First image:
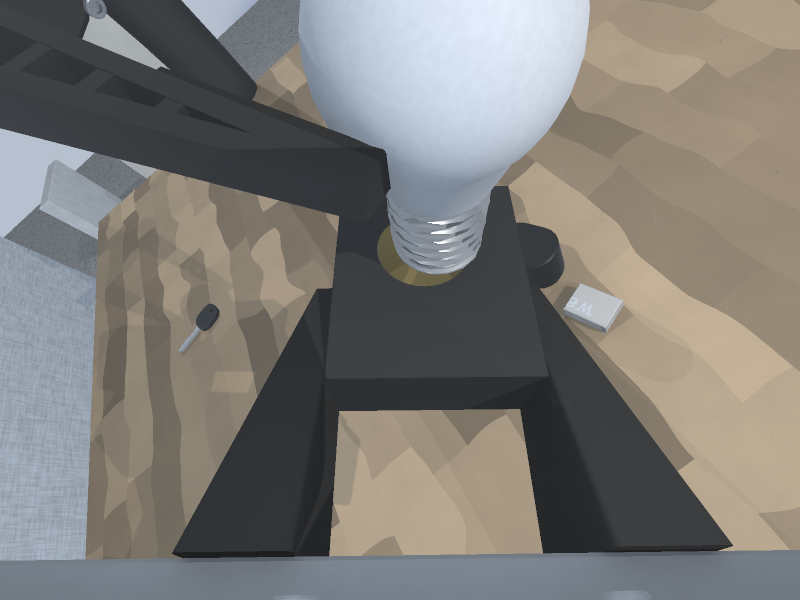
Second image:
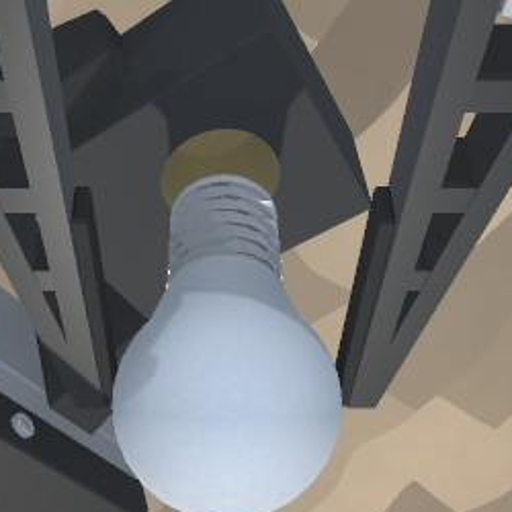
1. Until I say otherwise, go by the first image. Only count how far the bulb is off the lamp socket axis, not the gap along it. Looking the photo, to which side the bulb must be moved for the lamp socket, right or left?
Left
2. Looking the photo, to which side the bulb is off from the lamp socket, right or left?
Right
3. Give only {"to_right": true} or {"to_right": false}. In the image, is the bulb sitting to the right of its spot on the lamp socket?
{"to_right": true}
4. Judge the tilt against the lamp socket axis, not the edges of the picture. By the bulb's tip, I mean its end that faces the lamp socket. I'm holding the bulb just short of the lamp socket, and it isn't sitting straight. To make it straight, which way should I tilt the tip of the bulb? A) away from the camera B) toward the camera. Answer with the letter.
B
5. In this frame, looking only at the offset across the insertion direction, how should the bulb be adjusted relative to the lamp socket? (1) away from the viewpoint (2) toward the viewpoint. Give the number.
1
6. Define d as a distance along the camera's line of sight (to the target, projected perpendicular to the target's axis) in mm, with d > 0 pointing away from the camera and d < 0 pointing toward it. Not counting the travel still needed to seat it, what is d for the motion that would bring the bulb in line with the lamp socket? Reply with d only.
1.2
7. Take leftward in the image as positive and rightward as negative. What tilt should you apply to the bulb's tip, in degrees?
3°
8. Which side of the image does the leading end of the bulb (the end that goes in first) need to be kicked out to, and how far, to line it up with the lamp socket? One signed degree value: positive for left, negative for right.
3°
